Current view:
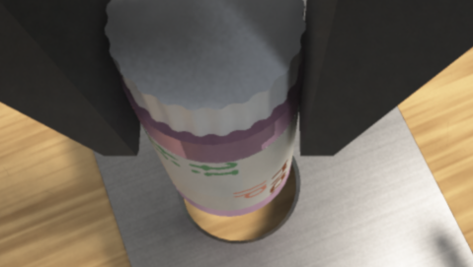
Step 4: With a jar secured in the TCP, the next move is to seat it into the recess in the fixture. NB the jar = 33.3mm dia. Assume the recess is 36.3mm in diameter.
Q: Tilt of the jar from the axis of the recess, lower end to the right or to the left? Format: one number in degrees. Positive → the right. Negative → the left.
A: 0

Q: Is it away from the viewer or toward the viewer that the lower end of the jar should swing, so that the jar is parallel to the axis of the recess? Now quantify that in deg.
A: 0 degrees

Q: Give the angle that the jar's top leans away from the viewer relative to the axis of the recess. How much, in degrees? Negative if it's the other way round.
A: 0

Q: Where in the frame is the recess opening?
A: (238, 182)

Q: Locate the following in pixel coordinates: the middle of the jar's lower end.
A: (230, 157)

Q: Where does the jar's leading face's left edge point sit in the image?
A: (176, 166)

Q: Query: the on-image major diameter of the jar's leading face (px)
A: 108 px

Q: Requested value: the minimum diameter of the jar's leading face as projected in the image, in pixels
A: 102 px

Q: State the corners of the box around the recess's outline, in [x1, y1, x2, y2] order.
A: [180, 128, 296, 239]

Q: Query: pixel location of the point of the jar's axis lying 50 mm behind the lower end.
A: (217, 84)

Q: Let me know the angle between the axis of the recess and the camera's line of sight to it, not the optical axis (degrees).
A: 15 degrees

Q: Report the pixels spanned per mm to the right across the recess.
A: 3.2

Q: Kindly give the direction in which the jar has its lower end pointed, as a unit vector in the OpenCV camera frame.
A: [0.00, 0.33, 0.95]

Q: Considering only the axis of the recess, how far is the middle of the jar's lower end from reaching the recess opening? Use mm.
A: 27.5 mm

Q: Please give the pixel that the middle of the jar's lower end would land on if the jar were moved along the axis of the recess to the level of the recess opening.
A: (234, 183)
